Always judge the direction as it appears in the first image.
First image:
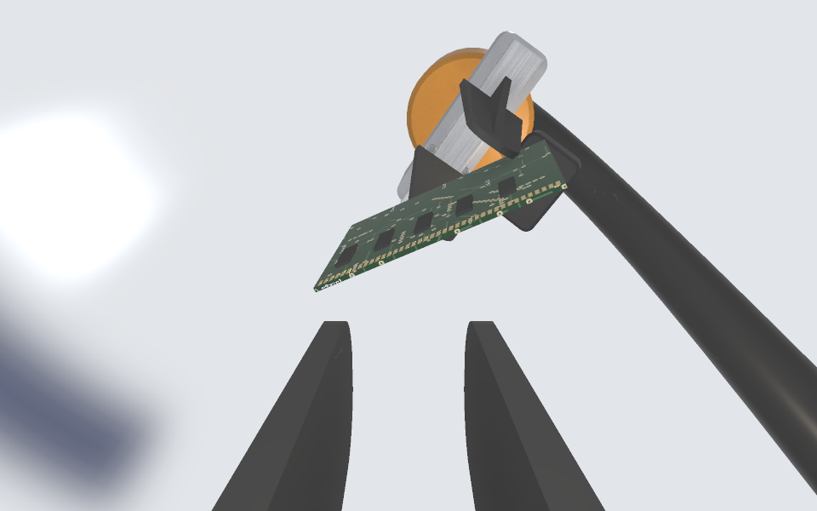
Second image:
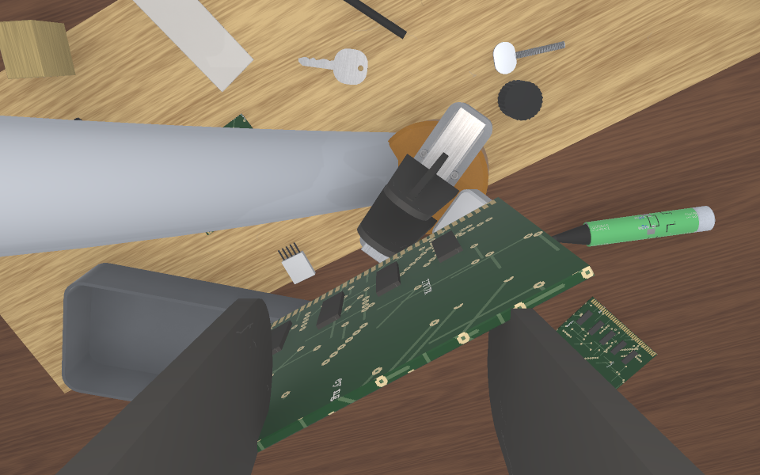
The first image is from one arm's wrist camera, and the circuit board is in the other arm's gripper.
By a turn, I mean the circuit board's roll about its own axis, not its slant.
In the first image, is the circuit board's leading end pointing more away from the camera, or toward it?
toward

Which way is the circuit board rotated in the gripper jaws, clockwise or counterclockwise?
clockwise

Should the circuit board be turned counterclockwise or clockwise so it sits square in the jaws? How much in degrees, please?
counterclockwise, 30 degrees
